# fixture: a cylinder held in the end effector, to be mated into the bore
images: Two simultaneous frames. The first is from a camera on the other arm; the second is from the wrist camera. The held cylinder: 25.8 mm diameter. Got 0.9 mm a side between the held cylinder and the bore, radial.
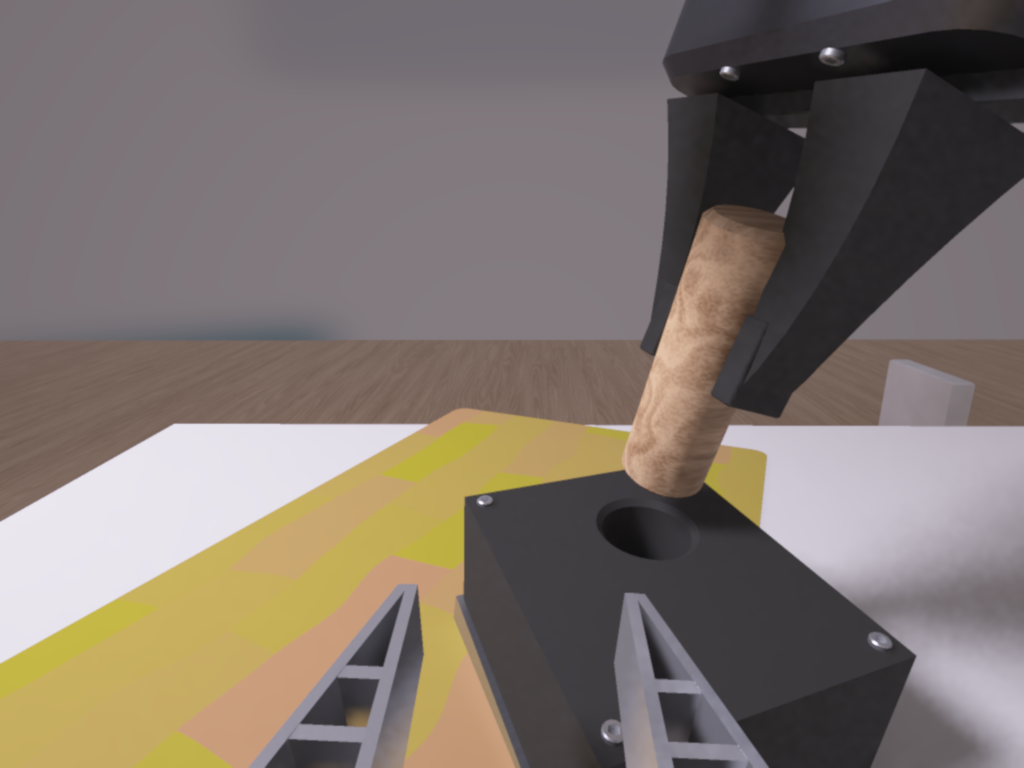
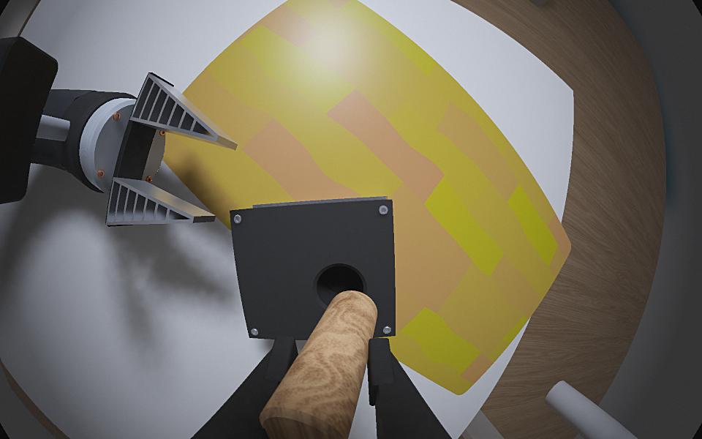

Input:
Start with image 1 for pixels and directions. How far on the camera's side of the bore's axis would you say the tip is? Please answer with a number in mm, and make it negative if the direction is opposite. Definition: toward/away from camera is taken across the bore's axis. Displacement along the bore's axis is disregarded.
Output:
-11
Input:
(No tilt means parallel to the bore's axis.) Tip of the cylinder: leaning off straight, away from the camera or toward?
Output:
Away
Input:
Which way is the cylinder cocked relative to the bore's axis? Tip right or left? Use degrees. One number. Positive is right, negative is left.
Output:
-9
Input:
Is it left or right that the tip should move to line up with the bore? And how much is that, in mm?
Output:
Left, 2 mm
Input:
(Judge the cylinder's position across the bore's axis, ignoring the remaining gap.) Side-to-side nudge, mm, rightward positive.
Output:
-2 mm
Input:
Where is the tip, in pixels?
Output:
[660, 473]
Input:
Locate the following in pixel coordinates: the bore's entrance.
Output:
[647, 526]
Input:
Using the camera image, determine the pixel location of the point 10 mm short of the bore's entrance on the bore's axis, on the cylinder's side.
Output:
[651, 499]
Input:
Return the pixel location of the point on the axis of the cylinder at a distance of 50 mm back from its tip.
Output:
[713, 334]
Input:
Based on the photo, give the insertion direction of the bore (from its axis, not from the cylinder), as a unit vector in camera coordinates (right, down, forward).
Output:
[-0.04, 0.92, 0.38]
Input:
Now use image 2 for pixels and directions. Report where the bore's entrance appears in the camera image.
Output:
[339, 289]
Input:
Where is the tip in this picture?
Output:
[353, 310]
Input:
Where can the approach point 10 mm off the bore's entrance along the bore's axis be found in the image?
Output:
[338, 295]
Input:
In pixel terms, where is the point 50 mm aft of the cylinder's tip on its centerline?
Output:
[328, 372]
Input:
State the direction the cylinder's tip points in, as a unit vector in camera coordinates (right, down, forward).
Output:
[0.19, -0.14, 0.97]
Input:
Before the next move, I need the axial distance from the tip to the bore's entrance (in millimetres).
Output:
13 mm
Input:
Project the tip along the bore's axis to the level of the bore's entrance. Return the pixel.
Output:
[353, 301]
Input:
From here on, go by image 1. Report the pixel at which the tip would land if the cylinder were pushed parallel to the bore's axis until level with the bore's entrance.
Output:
[654, 508]
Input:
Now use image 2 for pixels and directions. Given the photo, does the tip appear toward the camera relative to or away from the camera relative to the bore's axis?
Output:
Away
